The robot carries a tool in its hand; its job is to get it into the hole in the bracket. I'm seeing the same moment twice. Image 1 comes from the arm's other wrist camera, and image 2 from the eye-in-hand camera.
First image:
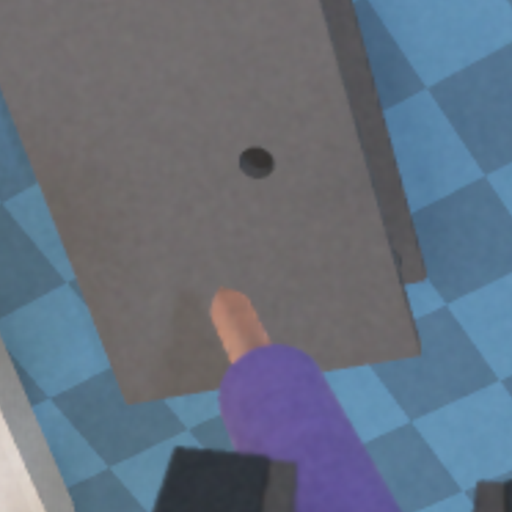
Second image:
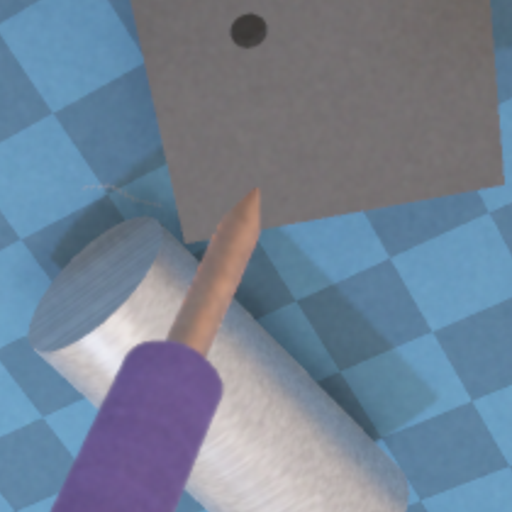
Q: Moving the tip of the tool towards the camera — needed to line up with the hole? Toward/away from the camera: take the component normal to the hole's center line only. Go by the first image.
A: no
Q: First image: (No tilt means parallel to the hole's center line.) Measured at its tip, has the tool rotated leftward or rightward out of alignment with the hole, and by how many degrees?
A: Leftward, 14°
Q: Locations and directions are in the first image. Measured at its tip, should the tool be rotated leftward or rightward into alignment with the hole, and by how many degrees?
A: Rightward, 14°
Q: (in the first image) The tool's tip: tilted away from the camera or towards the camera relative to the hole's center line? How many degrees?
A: away, 17 degrees
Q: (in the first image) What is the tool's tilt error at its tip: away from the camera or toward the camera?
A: The tip is off by 17° away from the camera.
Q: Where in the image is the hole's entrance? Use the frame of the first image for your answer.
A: (256, 163)
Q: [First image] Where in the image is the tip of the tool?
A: (220, 289)
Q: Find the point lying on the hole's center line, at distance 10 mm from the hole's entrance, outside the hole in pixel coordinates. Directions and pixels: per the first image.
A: (248, 195)
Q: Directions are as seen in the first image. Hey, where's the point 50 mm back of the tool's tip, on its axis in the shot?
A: (302, 458)
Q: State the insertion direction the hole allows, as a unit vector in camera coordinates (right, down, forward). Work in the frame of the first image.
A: [0.10, -0.51, 0.85]
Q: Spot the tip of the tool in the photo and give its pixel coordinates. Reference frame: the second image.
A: (256, 189)
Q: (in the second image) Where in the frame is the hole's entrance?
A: (248, 31)
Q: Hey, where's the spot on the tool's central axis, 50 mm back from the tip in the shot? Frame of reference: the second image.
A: (125, 483)
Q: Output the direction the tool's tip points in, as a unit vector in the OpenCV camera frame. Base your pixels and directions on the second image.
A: [0.40, -0.70, 0.60]
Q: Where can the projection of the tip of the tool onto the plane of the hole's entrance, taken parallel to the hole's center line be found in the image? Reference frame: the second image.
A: (241, 55)
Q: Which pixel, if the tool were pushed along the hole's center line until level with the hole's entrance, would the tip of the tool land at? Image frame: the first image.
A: (261, 140)
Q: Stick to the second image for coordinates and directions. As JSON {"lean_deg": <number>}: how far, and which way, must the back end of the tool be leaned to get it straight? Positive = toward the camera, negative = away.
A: {"lean_deg": 9}
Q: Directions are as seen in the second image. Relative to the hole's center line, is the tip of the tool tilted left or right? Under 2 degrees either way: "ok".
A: right
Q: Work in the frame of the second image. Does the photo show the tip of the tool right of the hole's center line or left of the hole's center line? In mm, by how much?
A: left, 1.6 mm
